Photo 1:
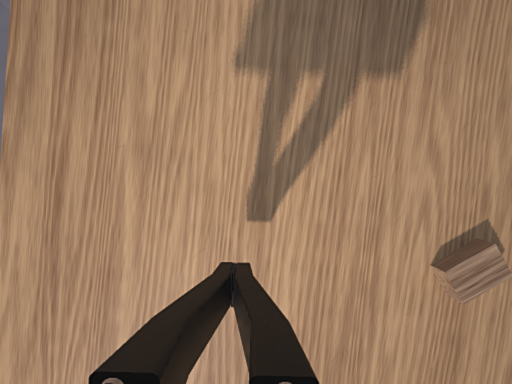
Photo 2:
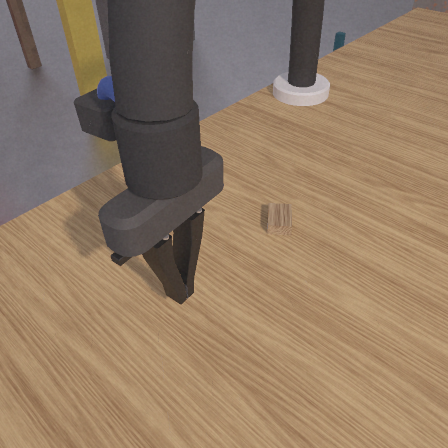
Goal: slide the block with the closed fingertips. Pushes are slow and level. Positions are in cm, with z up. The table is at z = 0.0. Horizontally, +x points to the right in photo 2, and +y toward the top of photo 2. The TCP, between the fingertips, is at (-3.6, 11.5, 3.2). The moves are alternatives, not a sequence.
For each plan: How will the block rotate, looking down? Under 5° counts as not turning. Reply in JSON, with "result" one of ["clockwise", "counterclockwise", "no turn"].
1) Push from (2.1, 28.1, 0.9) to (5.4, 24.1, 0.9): {"result": "clockwise"}
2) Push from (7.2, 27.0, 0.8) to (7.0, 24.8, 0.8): {"result": "clockwise"}
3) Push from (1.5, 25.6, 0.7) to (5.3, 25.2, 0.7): {"result": "clockwise"}
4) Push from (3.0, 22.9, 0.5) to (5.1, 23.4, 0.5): {"result": "no turn"}
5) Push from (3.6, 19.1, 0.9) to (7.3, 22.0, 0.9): {"result": "counterclockwise"}
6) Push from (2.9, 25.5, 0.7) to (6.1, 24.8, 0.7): {"result": "clockwise"}
